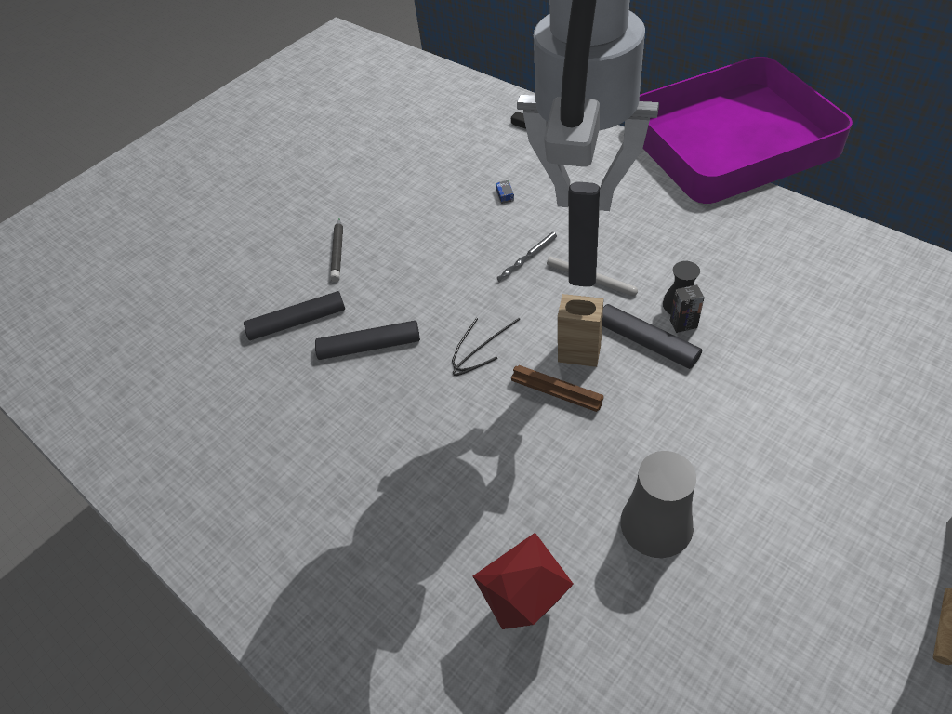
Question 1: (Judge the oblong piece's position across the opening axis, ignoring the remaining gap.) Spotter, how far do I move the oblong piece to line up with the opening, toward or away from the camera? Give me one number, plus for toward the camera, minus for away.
+6 mm
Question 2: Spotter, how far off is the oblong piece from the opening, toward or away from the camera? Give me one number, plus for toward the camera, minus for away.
-6 mm
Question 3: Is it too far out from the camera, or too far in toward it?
Too far out from the camera, 6 mm.
